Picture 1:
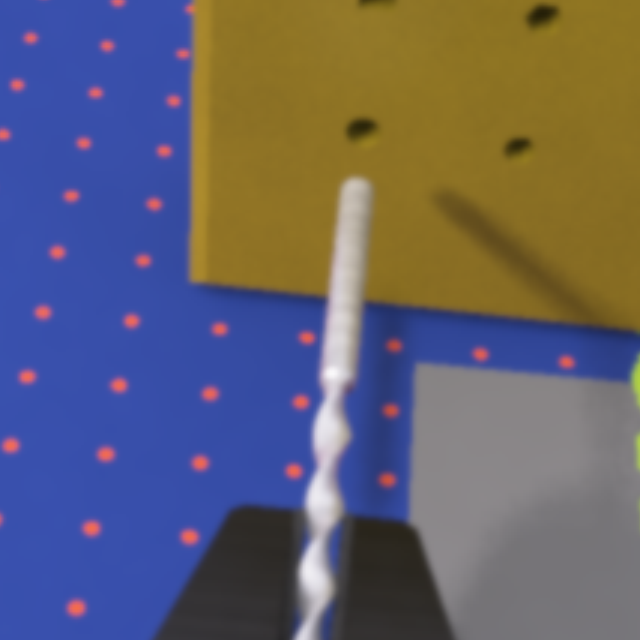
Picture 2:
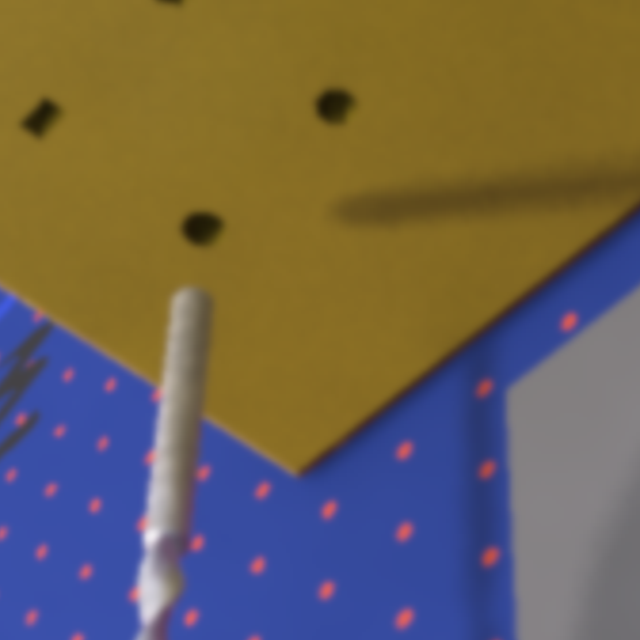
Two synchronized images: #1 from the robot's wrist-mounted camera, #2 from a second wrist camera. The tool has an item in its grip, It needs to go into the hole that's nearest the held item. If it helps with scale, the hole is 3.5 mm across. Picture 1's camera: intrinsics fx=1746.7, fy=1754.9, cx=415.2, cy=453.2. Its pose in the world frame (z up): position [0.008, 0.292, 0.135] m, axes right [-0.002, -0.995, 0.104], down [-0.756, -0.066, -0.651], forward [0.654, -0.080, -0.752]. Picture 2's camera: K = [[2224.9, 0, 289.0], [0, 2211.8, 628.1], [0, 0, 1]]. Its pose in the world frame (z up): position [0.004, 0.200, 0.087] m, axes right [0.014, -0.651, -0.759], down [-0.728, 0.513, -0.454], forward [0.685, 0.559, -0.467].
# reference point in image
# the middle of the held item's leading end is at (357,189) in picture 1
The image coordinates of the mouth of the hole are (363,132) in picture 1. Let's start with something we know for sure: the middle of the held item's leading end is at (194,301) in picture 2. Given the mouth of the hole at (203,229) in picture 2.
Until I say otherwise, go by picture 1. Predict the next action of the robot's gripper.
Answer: It's lined up and straight, so push it straight in.
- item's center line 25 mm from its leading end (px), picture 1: (338,379)
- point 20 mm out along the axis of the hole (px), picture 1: (348,271)
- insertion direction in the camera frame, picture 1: [0.05, -0.75, 0.66]
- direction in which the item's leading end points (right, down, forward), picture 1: [0.05, -0.75, 0.66]
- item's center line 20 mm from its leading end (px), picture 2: (173,488)
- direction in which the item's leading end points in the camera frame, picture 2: [0.05, -0.75, 0.66]
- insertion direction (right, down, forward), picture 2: [0.05, -0.75, 0.66]
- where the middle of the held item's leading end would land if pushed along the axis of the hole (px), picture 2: (202,228)
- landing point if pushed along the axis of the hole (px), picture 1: (363,131)
